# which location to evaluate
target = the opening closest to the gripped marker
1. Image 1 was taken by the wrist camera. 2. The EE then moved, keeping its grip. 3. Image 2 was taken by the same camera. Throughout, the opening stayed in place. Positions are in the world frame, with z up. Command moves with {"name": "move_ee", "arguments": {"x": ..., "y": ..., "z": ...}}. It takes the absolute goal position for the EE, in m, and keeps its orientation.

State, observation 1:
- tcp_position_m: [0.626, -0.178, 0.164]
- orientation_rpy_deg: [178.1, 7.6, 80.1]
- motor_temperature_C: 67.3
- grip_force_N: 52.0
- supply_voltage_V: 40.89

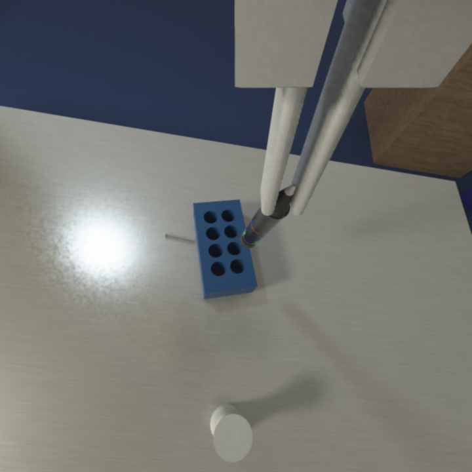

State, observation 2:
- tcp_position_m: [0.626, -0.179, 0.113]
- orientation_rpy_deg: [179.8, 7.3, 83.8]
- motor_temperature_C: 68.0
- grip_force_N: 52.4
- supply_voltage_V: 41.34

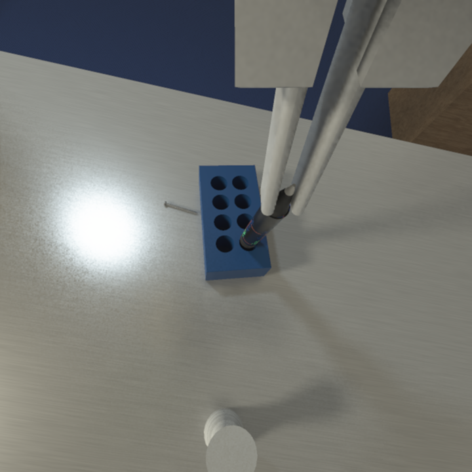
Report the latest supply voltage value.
41.34 V
